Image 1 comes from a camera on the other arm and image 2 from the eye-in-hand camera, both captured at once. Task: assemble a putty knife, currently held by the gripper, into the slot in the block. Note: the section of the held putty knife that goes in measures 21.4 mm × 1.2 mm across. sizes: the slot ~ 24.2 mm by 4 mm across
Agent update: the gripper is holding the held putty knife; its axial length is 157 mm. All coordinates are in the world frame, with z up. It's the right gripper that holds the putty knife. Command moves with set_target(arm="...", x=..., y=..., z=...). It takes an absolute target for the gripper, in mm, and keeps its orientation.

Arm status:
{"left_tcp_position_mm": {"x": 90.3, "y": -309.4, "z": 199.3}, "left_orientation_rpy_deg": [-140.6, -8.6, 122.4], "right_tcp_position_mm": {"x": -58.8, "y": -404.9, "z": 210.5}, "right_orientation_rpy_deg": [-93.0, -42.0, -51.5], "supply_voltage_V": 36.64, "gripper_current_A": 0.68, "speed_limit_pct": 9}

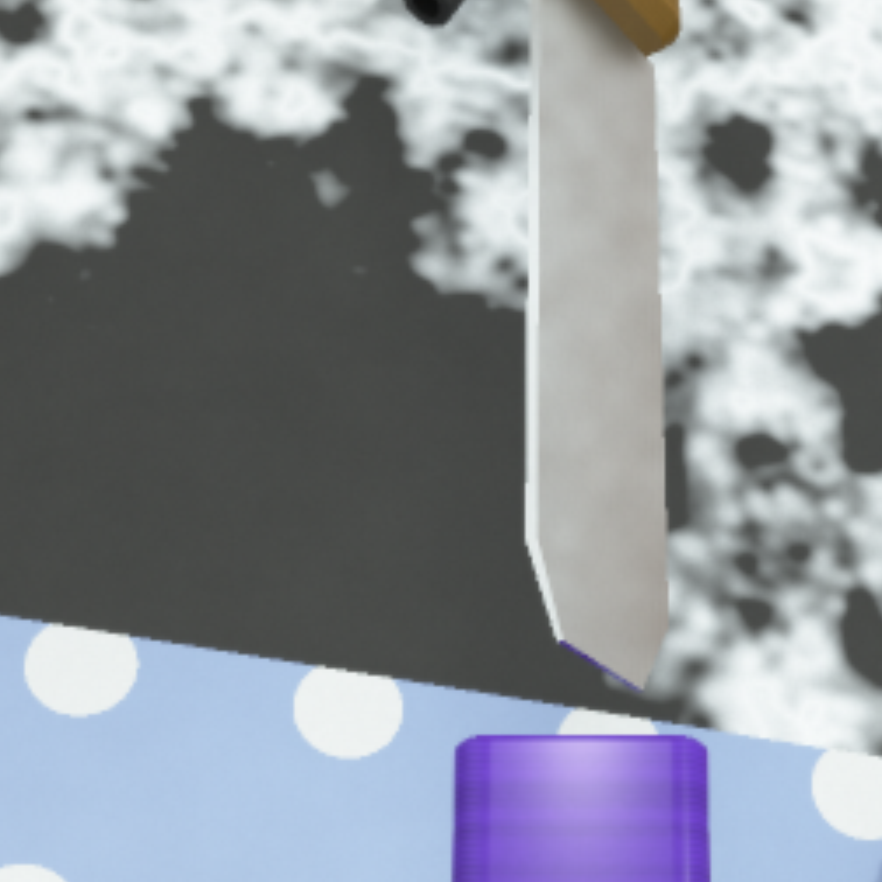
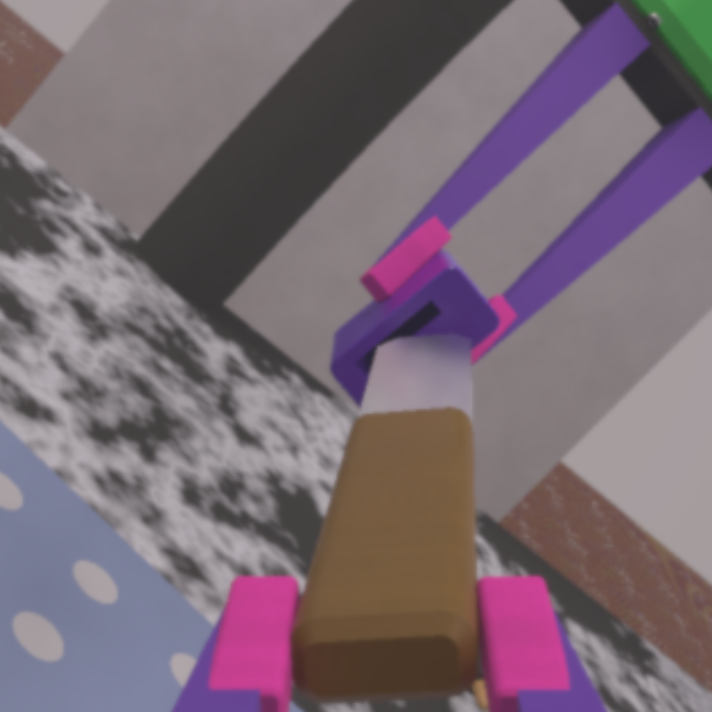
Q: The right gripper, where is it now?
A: {"x": -58.8, "y": -404.9, "z": 210.5}
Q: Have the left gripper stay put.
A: set_target(arm="left", x=90.3, y=-309.4, z=199.3)
